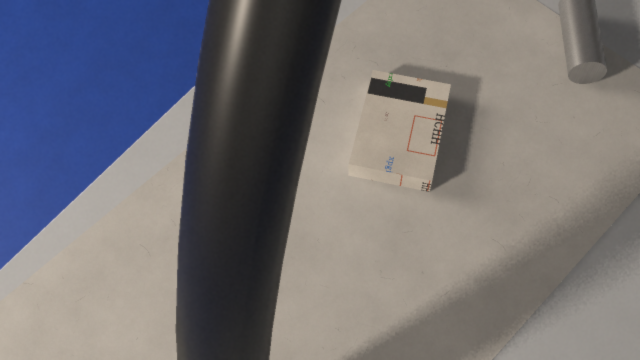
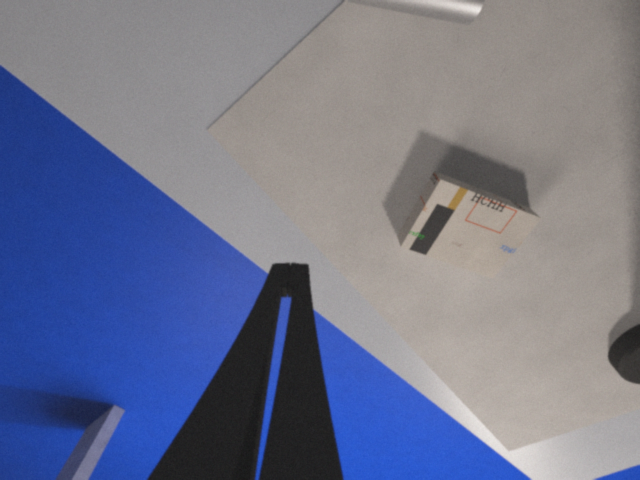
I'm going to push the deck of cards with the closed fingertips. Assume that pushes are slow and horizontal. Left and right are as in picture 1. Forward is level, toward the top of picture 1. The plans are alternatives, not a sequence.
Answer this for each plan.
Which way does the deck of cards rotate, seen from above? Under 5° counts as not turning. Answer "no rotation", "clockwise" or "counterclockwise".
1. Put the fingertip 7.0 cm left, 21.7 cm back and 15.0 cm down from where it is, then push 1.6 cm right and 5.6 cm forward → no rotation
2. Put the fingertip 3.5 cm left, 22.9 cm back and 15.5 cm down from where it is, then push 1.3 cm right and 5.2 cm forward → counterclockwise
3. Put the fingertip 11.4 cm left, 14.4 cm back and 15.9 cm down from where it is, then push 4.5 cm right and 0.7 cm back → counterclockwise
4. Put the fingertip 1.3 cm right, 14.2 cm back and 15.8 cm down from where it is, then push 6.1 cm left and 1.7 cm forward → counterclockwise
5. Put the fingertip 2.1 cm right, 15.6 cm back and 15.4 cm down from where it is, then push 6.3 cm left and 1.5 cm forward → counterclockwise
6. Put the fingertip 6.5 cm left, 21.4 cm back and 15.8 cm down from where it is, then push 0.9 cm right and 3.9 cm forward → no rotation
